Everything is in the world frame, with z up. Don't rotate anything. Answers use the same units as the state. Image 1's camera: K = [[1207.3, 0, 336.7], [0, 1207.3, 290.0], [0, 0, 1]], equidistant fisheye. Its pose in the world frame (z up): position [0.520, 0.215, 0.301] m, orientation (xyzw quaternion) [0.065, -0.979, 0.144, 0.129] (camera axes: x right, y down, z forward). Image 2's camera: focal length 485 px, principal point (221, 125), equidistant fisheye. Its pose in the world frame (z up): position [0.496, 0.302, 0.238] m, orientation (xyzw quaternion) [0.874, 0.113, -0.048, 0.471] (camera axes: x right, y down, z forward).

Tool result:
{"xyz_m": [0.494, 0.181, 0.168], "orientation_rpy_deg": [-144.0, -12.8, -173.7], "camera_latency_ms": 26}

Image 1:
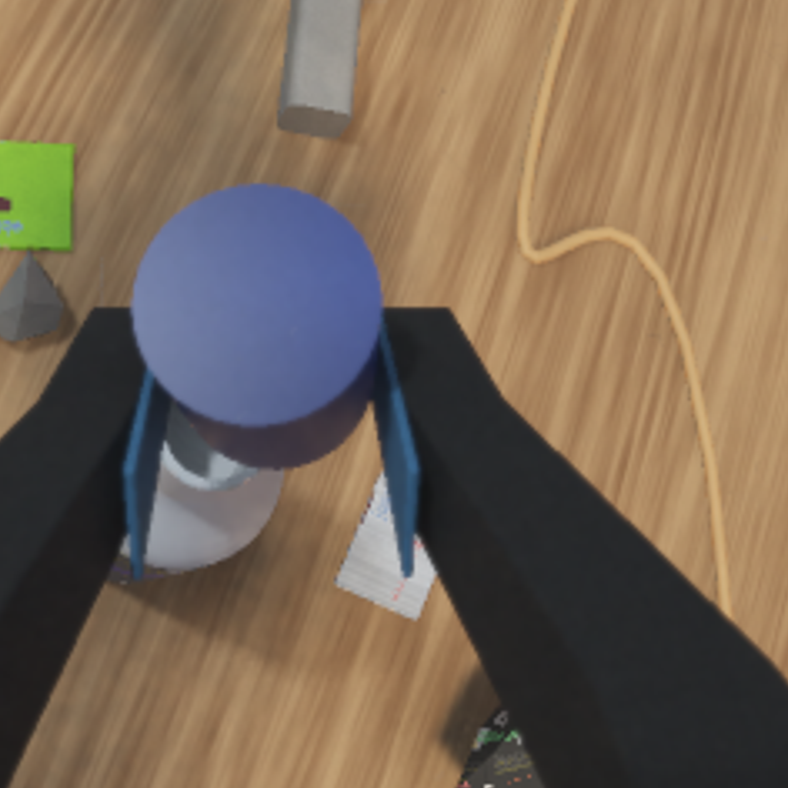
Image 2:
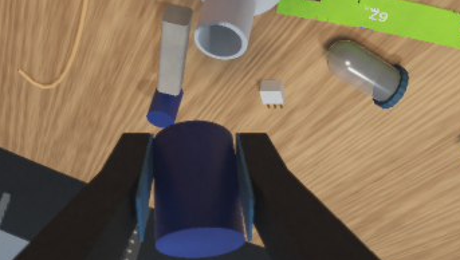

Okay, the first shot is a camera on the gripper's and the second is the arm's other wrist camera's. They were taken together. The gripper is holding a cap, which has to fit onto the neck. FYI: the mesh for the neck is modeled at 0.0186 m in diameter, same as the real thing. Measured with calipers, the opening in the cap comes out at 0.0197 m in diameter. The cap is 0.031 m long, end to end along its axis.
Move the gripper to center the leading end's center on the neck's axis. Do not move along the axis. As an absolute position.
[0.494, 0.181, 0.168]
